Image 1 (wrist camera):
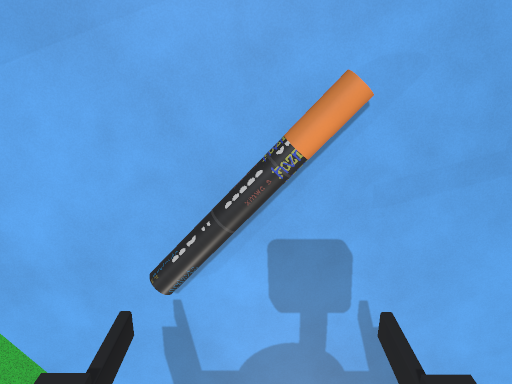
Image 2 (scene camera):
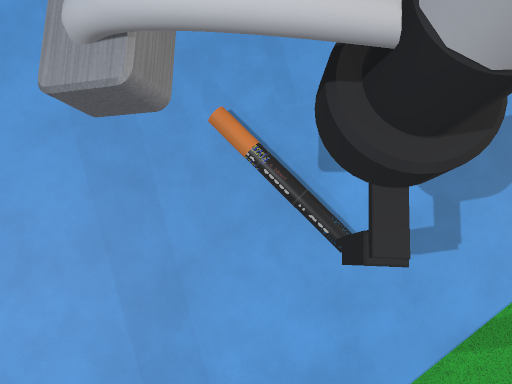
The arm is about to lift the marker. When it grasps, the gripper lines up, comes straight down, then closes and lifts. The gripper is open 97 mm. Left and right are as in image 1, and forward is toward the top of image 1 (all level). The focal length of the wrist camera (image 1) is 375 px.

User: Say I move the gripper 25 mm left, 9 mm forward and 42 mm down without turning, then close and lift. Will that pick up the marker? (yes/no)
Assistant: no
